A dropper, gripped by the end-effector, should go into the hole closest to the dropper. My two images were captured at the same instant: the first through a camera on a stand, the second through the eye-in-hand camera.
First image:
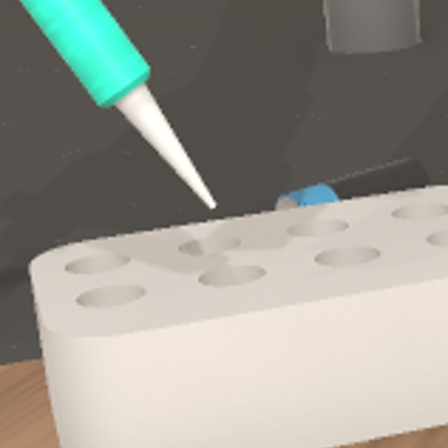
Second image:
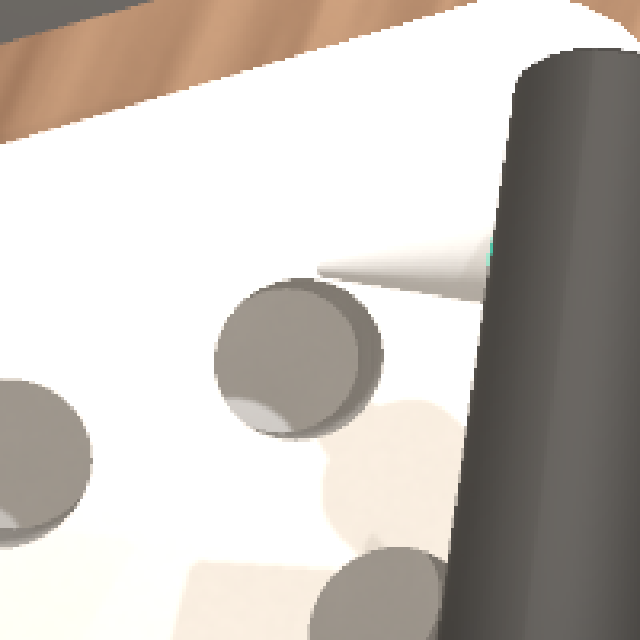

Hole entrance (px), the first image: (231, 275)
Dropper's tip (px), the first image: (213, 207)
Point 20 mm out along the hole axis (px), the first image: (216, 144)
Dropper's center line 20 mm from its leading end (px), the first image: (128, 93)
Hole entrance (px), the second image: (299, 359)
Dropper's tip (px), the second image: (324, 269)
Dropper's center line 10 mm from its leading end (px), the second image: (428, 266)
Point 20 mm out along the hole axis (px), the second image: (320, 357)
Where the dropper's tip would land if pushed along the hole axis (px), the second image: (311, 276)
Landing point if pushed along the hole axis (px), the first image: (222, 286)
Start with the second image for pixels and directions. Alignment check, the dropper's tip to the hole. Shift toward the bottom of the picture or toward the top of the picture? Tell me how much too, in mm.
5.2 mm down
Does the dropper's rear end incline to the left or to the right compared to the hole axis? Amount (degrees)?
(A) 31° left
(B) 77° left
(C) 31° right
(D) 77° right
C
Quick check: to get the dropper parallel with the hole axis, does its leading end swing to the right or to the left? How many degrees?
31° right
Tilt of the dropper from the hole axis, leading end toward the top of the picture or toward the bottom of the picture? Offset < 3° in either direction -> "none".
none
